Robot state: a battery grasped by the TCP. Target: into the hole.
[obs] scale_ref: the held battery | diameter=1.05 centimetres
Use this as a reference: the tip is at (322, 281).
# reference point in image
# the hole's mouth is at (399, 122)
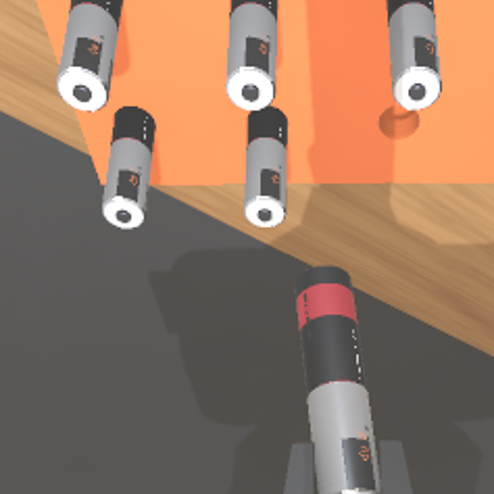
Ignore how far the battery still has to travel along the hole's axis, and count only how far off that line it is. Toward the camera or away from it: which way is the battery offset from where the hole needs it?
Toward
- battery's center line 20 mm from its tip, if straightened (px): (323, 373)
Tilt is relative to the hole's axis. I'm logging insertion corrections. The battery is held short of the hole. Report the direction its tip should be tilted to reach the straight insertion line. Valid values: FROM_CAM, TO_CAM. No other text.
FROM_CAM
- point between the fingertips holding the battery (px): (346, 451)
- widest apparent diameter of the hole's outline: 41 px
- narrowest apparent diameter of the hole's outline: 34 px
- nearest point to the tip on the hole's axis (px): (416, 382)
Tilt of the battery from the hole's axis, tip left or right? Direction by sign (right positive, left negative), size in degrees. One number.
-5
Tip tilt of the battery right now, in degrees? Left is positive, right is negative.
+5°
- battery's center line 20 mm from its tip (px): (334, 376)
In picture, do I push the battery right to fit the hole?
Yes
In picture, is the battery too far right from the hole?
No
